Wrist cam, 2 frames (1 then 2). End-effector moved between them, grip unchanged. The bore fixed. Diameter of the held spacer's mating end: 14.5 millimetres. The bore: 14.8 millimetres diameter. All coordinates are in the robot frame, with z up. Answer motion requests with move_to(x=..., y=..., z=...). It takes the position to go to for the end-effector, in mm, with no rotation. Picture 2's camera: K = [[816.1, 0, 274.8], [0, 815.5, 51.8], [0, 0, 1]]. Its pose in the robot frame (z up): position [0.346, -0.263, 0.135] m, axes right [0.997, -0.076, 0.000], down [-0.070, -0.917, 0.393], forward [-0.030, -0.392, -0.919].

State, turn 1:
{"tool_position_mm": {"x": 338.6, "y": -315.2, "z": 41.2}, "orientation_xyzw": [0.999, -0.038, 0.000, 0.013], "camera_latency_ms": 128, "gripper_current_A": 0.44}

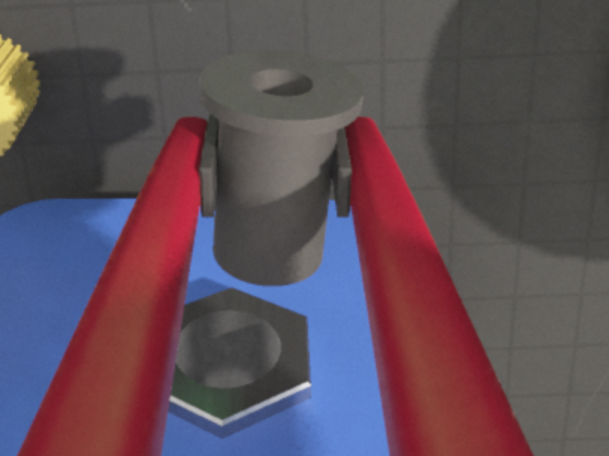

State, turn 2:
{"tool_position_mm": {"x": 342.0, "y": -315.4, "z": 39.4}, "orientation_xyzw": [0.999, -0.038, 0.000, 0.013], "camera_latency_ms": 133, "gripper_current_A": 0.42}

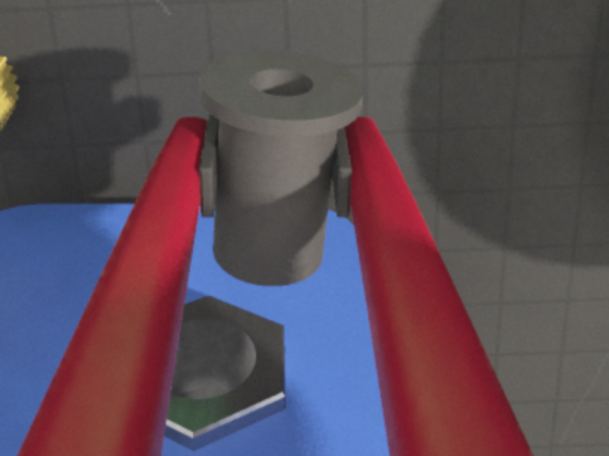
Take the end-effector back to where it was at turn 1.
move_to(x=338.6, y=-315.2, z=41.2)

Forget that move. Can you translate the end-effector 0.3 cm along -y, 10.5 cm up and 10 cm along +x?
move_to(x=442.0, y=-318.4, z=144.4)
